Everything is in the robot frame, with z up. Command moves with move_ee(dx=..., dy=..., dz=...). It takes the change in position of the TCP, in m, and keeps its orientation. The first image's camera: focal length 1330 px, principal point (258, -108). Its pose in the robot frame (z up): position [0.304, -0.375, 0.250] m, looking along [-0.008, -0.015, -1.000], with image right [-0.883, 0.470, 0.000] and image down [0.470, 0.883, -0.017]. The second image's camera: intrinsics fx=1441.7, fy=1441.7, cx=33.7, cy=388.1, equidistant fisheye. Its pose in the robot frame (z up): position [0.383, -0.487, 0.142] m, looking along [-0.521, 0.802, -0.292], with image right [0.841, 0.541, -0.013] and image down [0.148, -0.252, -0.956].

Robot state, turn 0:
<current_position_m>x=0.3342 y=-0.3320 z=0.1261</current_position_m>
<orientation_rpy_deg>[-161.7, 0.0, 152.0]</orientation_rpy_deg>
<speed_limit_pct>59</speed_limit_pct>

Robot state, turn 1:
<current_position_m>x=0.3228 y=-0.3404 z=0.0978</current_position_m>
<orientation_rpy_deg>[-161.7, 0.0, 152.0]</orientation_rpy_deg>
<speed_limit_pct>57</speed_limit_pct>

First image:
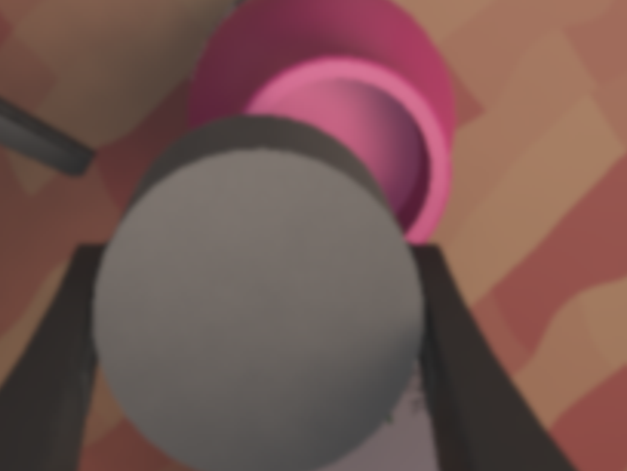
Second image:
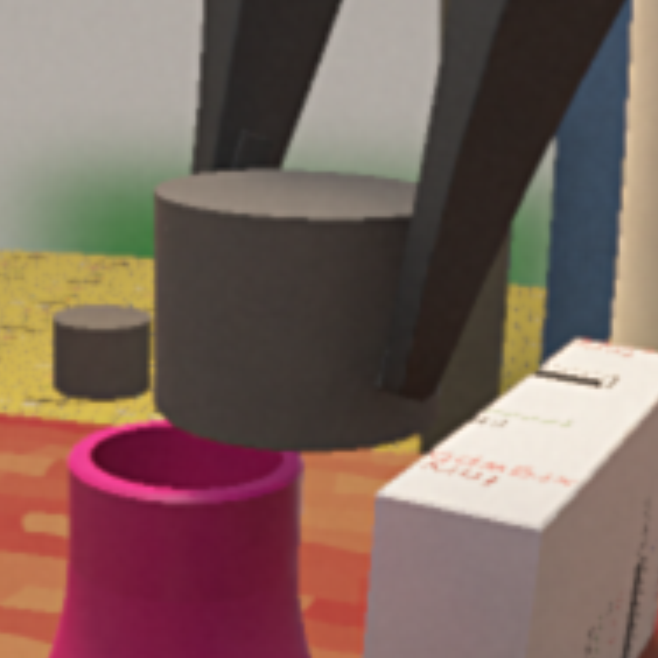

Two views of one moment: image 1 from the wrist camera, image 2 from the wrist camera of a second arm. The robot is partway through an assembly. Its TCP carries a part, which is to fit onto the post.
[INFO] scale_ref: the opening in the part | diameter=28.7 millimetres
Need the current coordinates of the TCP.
x=0.3228 y=-0.3404 z=0.0978
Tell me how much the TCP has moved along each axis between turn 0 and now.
x=-0.0114 y=-0.0084 z=-0.0283
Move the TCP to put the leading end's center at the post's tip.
move_ee(dx=-0.0128, dy=-0.0026, dz=-0.0075)
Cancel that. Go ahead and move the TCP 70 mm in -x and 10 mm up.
move_ee(dx=-0.0700, dy=0.0000, dz=0.0100)
